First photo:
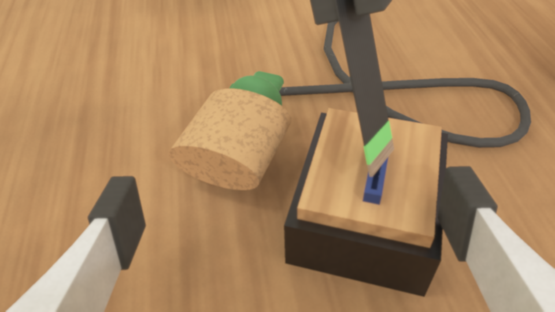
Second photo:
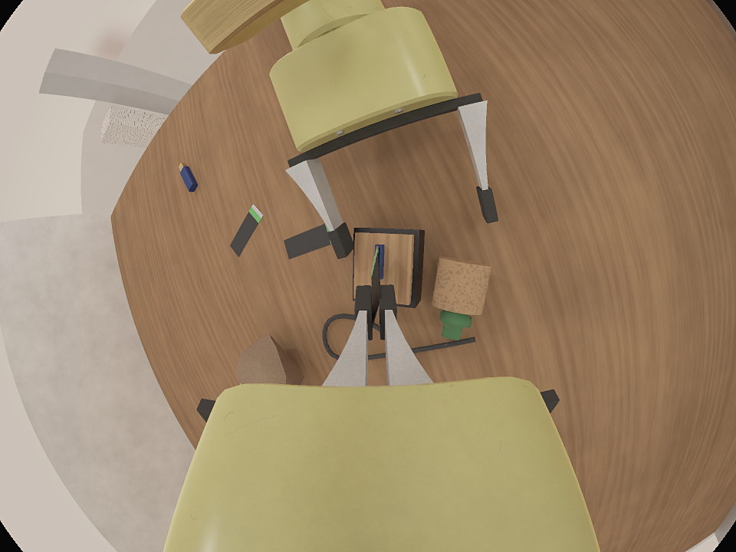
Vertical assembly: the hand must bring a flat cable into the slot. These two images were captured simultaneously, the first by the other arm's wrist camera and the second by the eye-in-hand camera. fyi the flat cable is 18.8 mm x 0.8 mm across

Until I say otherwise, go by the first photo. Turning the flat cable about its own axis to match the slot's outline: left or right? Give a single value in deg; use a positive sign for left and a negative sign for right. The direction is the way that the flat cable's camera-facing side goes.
-13
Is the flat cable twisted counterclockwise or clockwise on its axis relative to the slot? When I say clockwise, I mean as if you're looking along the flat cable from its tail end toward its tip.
Clockwise
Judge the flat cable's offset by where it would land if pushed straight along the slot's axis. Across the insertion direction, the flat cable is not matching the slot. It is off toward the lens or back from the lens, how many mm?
Toward the lens, 2 mm.
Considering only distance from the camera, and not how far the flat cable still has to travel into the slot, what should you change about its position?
Move it farther from the camera
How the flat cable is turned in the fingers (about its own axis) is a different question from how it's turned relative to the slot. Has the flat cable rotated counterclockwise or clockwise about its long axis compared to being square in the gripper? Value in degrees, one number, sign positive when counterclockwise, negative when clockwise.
-13
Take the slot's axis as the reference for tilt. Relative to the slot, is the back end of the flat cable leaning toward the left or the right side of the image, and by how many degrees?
Toward the left side, 20 degrees
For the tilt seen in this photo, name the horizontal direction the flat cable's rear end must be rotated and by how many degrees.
Right, 20°
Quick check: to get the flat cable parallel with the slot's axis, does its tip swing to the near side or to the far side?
Far side
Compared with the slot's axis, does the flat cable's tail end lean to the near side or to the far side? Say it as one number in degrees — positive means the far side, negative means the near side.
21
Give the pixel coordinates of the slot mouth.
(378, 165)
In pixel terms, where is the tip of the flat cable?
(382, 162)
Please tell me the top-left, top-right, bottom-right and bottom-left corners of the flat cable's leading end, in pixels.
(391, 149), (394, 149), (372, 176), (369, 176)
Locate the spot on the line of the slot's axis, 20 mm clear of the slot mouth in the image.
(387, 119)
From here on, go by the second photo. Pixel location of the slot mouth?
(378, 262)
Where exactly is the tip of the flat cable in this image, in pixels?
(374, 259)
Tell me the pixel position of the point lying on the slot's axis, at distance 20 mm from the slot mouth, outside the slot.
(367, 265)
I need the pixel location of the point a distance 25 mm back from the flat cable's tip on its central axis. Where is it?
(375, 278)
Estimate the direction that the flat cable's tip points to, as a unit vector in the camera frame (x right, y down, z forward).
[0.01, -0.50, 0.87]
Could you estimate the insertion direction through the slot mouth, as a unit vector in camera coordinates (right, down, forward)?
[0.35, -0.16, 0.92]
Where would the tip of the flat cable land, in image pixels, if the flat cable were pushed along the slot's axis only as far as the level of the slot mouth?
(376, 258)
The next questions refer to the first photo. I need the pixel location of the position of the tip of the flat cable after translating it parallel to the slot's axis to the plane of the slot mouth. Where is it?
(380, 171)
